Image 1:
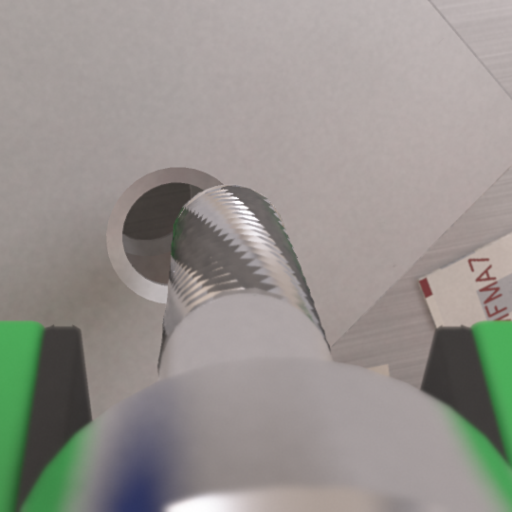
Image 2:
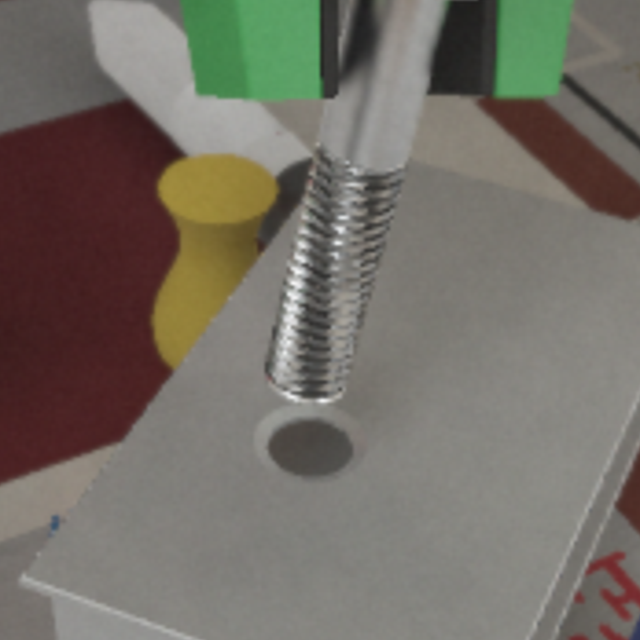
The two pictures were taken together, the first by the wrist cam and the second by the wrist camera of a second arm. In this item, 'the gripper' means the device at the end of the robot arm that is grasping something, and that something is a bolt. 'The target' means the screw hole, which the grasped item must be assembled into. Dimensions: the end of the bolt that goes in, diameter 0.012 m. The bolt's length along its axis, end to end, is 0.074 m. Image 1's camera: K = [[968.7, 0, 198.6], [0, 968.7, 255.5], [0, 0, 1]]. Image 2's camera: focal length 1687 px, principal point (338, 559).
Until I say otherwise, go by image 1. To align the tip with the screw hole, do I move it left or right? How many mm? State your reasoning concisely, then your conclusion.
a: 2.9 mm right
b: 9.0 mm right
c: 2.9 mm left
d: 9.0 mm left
Tip at (229, 237), screw hole at (176, 236)
Gap along the axis ≈ 16.2 mm
Pushed straight in, it lands at (200, 207)
Its miss has a component of 23.8 px right
Scale that way ≈ 8.18 px/mm
Offset = 23.8 / 8.18 = 2.9 mm
Answer: c
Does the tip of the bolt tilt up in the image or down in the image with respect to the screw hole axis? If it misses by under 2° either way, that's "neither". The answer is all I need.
neither
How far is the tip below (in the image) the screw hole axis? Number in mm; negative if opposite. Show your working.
Tip at (229, 237), screw hole at (176, 236)
Gap along the axis ≈ 16.2 mm
Pushed straight in, it lands at (200, 207)
Its miss has a component of 28.2 px up in the image
Scale that way ≈ 8.12 px/mm
Offset = 28.2 / 8.12 = 3.5 mm
Answer: -3.5
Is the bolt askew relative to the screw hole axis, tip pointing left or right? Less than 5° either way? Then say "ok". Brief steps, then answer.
Tip at (229, 237)
50 mm back along its center line: (256, 464)
If it were straight, that would be at (424, 441)
The difference has a component of 162.7 px left
At about 17.48 px/mm, that's 162.7 / 17.48 = 9.3 mm
Its back end leans asin(9.3 / 50) = 11° that way, so its tip points right
Answer: Right
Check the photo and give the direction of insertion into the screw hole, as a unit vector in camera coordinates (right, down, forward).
[-0.19, -0.24, 0.95]
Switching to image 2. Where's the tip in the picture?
(304, 380)
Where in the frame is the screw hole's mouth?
(310, 441)
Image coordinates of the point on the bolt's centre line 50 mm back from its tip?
(386, 54)
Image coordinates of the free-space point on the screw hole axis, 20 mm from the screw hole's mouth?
(315, 339)
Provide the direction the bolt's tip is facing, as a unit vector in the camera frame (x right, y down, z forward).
[-0.21, 0.71, 0.67]
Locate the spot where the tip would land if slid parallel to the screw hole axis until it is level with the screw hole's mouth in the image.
(301, 462)
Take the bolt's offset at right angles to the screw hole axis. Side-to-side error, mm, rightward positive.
-1.3 mm
